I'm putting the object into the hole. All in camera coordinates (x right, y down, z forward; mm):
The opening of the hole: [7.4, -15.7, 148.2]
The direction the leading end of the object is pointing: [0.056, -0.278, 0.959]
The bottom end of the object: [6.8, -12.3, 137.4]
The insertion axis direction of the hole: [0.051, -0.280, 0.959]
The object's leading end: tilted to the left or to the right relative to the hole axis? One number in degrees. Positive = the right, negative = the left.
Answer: 0
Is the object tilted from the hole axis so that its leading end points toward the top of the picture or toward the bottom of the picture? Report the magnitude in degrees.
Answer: 0°
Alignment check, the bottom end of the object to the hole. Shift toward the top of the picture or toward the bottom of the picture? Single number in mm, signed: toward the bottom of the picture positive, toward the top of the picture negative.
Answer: 0
